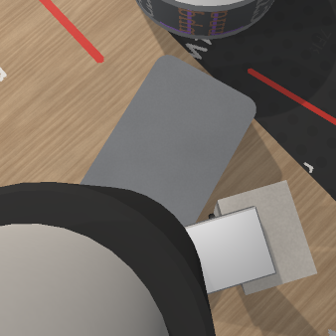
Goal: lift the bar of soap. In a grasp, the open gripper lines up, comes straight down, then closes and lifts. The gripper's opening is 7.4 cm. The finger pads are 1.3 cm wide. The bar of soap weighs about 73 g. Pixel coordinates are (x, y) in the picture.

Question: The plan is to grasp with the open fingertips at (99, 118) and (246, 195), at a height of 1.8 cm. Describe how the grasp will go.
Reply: It's held firmly, and lifts cleanly.
